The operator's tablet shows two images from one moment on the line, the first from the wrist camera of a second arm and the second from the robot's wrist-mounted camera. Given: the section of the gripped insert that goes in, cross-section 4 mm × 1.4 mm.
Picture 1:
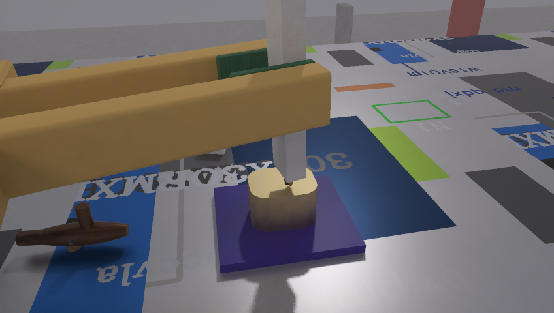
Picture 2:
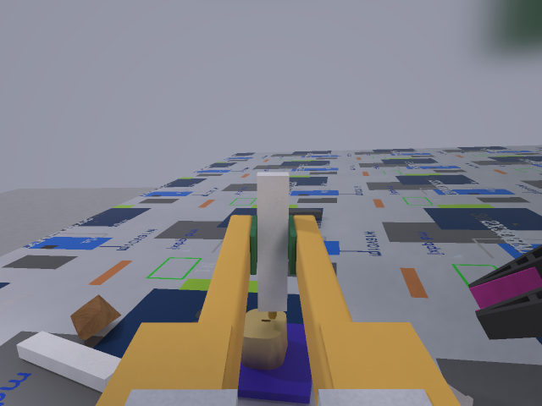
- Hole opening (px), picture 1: (287, 181)
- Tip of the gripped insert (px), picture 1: (289, 184)
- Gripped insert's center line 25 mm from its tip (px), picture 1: (287, 118)
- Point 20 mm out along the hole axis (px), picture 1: (287, 129)
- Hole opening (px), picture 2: (266, 320)
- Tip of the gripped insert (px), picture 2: (272, 318)
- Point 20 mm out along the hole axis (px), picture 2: (263, 277)
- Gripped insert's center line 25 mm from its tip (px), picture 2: (272, 265)
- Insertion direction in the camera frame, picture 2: [0.04, 0.97, 0.23]
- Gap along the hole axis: 0.9 mm
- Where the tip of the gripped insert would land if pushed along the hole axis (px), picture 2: (272, 320)
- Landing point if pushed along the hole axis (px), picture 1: (289, 186)
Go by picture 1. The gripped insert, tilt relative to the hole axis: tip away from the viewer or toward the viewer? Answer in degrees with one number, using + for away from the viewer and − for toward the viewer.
3
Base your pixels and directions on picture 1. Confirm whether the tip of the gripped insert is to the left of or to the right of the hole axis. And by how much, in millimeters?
1.0 mm right
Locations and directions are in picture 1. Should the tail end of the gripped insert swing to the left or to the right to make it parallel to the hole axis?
Right
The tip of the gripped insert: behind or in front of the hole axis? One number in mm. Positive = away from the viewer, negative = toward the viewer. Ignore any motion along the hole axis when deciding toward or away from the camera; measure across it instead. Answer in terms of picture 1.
-2.6
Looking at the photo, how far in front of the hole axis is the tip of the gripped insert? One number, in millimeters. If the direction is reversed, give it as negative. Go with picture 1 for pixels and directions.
2.6
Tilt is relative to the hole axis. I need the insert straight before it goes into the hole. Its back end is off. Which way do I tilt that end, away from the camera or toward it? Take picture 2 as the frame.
Away from the camera.
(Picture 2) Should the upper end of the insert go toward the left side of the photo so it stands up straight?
Yes
